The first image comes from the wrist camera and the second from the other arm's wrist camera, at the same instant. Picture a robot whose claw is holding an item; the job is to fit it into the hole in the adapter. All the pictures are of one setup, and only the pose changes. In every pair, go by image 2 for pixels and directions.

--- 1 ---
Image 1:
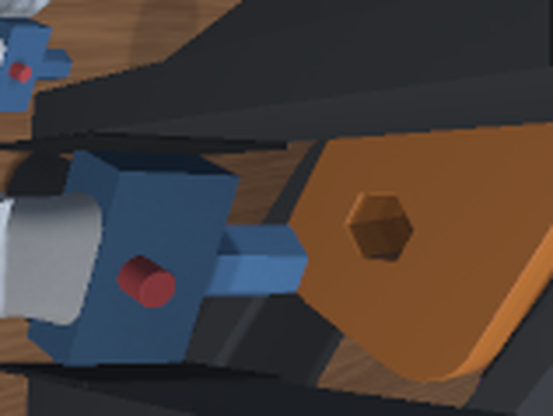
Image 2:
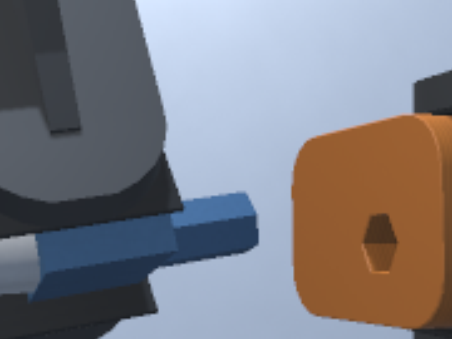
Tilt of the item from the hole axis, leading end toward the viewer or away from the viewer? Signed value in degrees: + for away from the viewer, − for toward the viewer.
-3
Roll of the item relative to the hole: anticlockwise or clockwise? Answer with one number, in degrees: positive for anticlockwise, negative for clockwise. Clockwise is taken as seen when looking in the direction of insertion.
12
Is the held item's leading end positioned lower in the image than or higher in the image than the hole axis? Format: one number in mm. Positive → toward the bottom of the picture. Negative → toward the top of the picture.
-2.7
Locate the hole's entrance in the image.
(378, 243)
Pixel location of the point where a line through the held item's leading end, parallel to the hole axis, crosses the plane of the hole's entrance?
(377, 221)

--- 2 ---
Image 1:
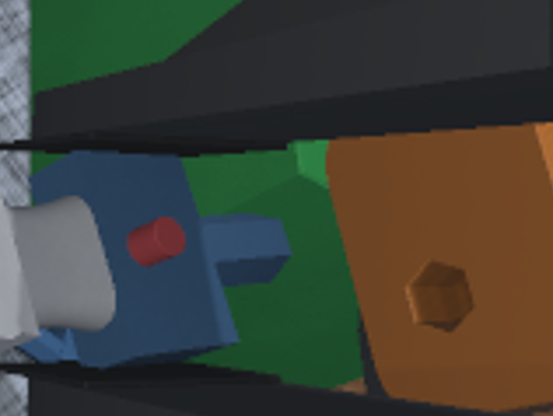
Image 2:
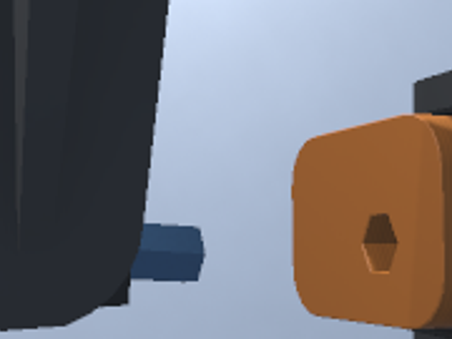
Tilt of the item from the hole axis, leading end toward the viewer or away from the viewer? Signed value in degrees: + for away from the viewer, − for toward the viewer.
4
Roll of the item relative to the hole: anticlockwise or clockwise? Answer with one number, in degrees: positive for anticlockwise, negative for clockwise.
2
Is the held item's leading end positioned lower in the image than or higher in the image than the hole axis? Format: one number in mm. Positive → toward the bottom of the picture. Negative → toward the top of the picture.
1.0
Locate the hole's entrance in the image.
(378, 243)
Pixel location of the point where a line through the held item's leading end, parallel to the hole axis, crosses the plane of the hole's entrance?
(353, 251)

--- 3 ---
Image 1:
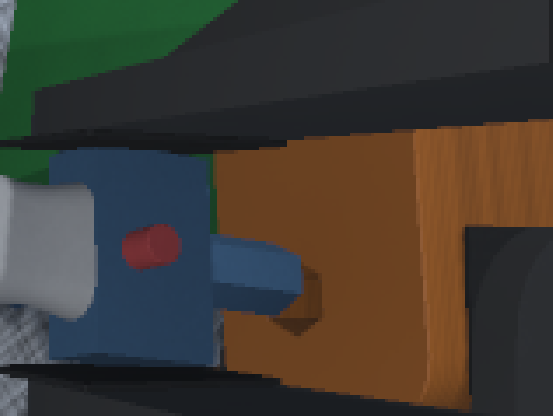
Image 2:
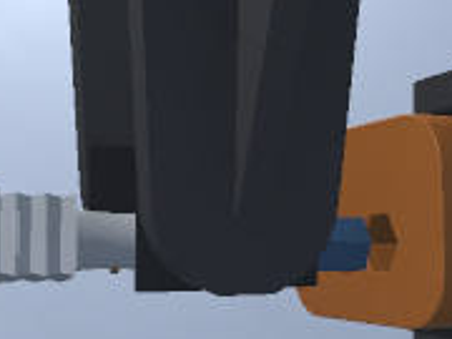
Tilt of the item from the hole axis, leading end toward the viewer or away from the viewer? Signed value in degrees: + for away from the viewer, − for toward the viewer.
-6
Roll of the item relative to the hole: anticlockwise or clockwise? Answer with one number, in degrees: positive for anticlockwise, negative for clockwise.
5
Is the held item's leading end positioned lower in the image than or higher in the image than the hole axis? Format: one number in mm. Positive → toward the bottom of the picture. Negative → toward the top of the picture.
0.1
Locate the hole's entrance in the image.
(378, 243)
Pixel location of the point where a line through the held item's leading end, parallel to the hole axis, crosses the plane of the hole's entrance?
(371, 244)
